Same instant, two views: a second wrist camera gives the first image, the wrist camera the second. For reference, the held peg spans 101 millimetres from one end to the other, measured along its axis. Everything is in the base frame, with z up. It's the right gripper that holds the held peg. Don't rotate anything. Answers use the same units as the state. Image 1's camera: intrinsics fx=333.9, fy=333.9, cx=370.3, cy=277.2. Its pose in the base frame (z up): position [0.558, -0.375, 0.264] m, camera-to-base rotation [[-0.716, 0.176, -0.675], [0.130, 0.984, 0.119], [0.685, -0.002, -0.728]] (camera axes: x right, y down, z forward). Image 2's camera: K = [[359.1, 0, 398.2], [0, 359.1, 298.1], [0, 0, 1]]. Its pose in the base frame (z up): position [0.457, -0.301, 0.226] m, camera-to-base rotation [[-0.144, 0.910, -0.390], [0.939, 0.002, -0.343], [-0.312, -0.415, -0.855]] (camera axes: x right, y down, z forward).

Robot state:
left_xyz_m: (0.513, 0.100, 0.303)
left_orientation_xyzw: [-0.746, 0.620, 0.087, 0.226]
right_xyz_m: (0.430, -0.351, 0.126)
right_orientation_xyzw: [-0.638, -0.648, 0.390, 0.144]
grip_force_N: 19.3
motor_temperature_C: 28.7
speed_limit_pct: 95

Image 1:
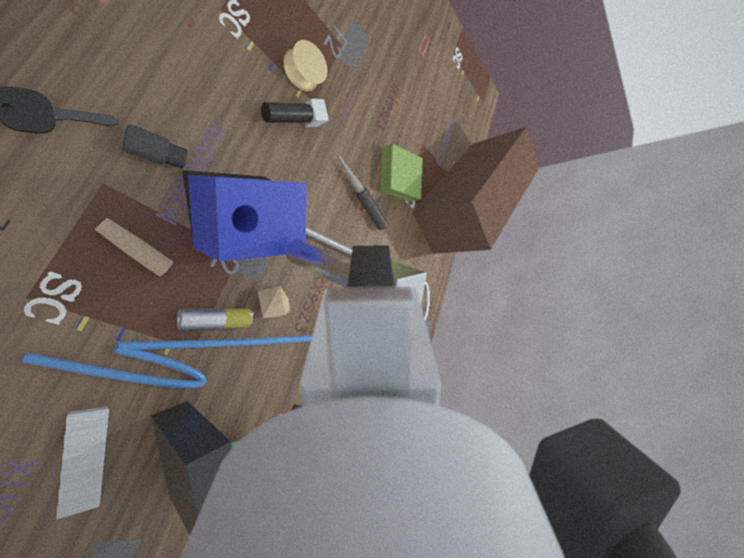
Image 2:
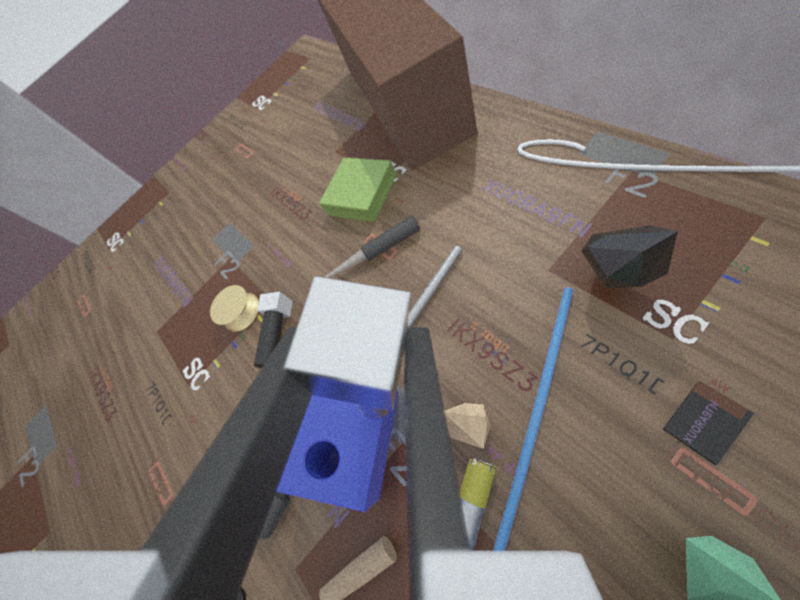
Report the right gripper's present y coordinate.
-0.351 m
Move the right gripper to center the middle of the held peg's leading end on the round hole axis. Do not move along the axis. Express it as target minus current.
(0.030, -0.022, 0.005)
